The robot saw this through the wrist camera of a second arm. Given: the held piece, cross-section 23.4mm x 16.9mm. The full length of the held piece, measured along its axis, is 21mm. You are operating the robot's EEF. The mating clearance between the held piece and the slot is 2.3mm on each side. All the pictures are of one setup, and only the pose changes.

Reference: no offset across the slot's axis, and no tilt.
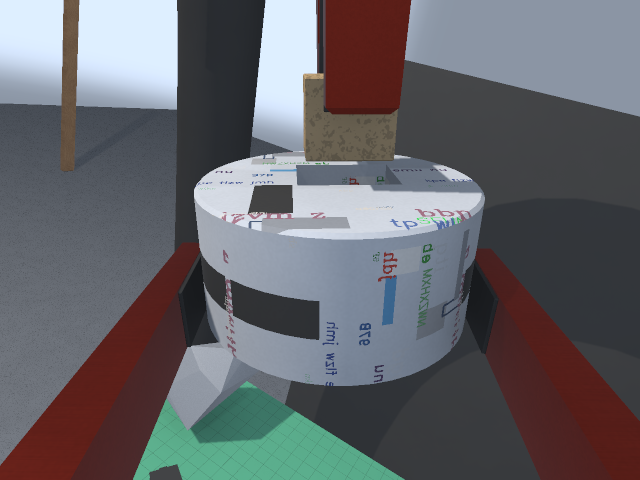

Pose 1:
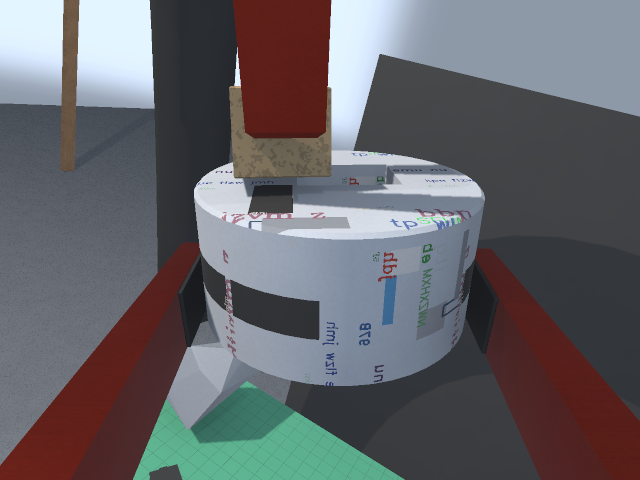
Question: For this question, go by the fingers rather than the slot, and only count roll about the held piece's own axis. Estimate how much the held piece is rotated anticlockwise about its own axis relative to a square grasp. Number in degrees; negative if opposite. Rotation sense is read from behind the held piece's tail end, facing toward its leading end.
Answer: +4
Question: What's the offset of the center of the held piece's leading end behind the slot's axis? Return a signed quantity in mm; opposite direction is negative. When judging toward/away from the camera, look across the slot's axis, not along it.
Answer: -12
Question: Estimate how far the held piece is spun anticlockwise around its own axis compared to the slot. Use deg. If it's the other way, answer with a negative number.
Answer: +4
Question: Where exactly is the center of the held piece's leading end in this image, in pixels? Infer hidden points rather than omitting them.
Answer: (281,174)
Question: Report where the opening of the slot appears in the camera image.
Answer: (345,174)
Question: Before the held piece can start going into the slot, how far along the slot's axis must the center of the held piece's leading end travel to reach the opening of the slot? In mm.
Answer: 3 mm
